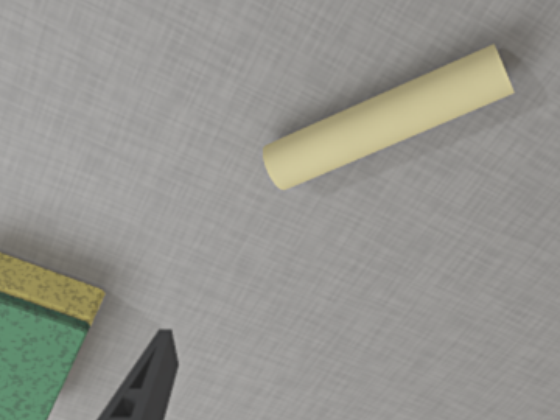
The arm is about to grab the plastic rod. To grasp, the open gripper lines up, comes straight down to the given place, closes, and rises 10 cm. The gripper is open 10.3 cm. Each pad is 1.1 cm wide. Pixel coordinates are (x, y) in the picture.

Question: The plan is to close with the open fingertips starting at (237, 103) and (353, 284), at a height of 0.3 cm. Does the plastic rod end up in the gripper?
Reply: No
